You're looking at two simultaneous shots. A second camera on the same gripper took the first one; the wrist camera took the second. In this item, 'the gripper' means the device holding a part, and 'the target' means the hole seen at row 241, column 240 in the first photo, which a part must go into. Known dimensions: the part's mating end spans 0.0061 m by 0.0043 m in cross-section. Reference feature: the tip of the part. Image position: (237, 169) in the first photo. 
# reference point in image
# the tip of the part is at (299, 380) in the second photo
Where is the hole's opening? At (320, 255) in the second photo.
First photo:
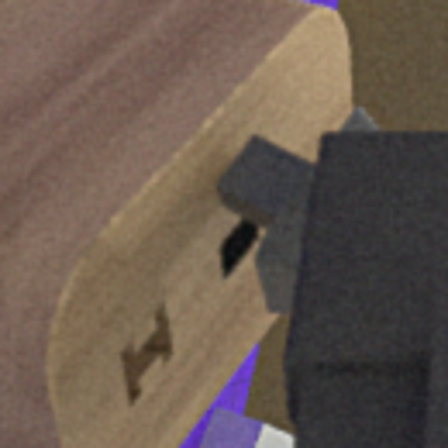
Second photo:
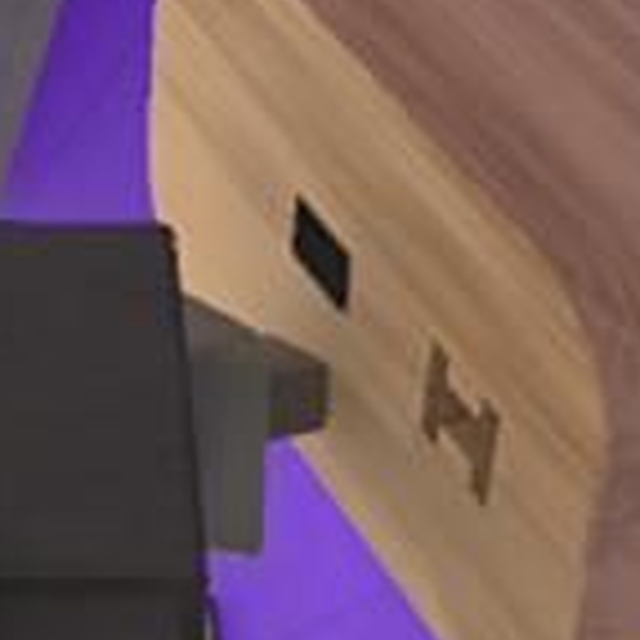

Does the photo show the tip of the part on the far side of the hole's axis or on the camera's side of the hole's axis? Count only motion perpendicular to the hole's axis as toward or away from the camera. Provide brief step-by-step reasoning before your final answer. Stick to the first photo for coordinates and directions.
The first photo: tip at (237, 169), hole at (240, 241)
The second photo: tip at (299, 380), hole at (320, 255)
Let g be the gap along the axis, d the offset away from the first photo's camera, and s the offset downward in the first photo
s ≈ -6.1 mm
In the first photo it looks -2.3 mm out along the axis: 0.9 g + 0.43 d + 0.01 s = -2.3
In the second photo it looks 6.7 mm across the axis (down is positive): -1.0 d + 0.01 s = 6.7
Solving: g = 0.7 mm, d = -6.8 mm
Answer: Camera's side
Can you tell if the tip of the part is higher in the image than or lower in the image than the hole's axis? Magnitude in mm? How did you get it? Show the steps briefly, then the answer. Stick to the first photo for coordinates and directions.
Tip at (237, 169), hole at (240, 241)
Gap along the axis ≈ 0.8 mm
Pushed straight in, it lands at (229, 167)
Its miss has a component of 68.7 px up in the image
Scale that way ≈ 11.33 px/mm
Offset = 68.7 / 11.33 = 6.1 mm
Answer: 6.1 mm higher
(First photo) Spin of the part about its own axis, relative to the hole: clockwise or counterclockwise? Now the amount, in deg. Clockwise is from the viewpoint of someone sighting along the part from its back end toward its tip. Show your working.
Across its tip, its midline runs from (217, 196) to (257, 142)
Matched to the hole, that would run from (216, 189) to (257, 149)
So it's rolled about 19° counterclockwise
Answer: 19 deg counterclockwise
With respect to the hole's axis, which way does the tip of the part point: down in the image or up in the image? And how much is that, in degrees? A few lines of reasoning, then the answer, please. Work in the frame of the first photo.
Tip at (237, 169)
10 mm back along its center line: (333, 219)
If it were straight, that would be at (337, 198)
The difference has a component of 20.9 px down in the image
At about 11.78 px/mm, that's 20.9 / 11.78 = 1.8 mm
Its back end leans asin(1.8 / 10) = 10° that way, so its tip points up in the image
Answer: 10 deg up
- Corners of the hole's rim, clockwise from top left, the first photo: (256, 201), (259, 238), (223, 282), (219, 245)
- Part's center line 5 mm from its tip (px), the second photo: (229, 395)
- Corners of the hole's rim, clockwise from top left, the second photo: (296, 192), (352, 257), (345, 319), (291, 252)
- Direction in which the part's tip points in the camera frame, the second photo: [0.87, -0.08, 0.49]
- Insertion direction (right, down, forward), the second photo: [0.92, -0.20, 0.35]
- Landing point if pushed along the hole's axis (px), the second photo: (310, 377)
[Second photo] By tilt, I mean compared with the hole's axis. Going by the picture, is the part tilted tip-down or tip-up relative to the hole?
tip-down
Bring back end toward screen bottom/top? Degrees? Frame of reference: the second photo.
Toward screen bottom, 4°
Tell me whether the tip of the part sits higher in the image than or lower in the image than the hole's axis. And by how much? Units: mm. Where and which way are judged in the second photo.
6.6 mm lower
